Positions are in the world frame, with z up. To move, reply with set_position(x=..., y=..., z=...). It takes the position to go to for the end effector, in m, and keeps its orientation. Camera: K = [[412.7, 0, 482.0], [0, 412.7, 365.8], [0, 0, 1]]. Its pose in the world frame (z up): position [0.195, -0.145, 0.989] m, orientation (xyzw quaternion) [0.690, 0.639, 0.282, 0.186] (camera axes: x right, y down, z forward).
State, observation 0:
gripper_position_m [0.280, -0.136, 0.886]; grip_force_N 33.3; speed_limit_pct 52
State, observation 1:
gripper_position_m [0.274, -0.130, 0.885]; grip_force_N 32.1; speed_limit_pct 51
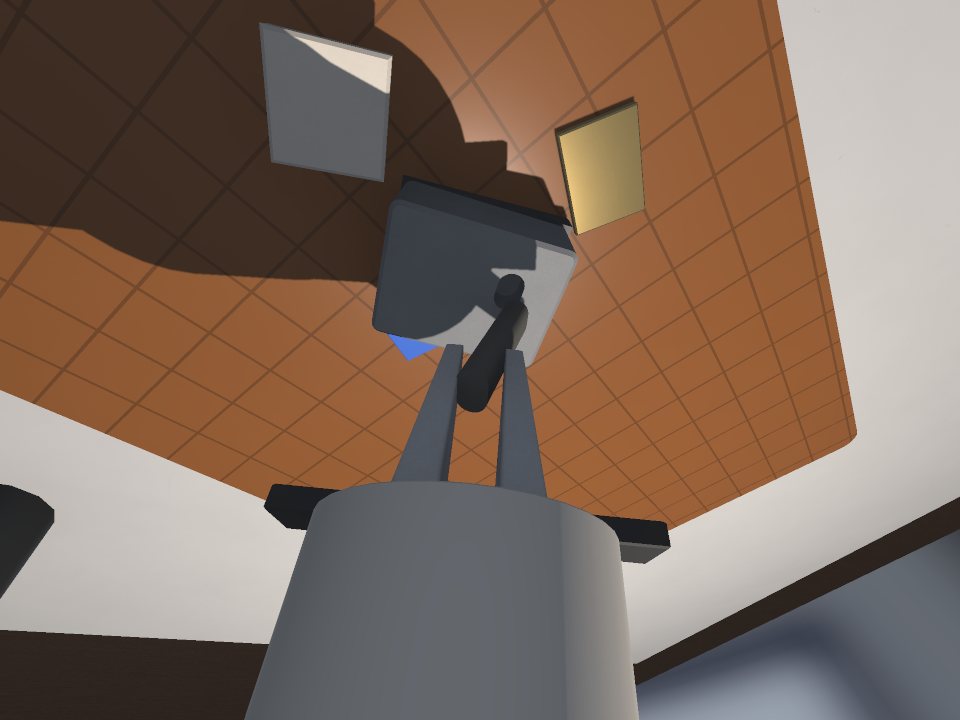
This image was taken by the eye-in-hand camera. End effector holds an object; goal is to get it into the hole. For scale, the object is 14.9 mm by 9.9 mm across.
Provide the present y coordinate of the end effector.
-0.130 m
